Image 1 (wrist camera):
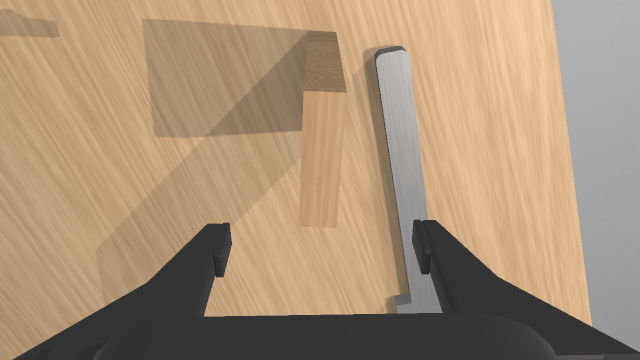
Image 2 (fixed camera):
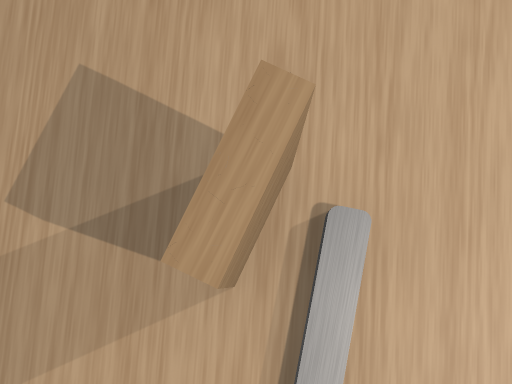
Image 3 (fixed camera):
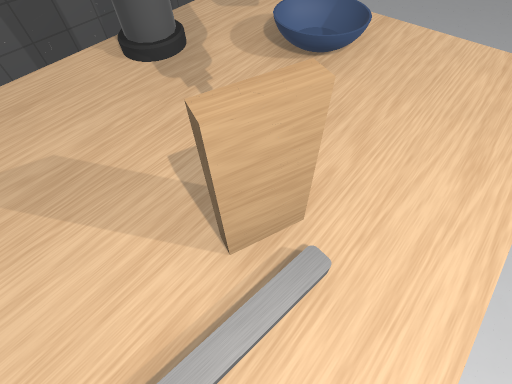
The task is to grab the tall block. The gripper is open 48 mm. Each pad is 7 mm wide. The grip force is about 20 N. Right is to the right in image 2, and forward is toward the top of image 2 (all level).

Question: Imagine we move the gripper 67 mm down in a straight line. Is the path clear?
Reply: Yes.
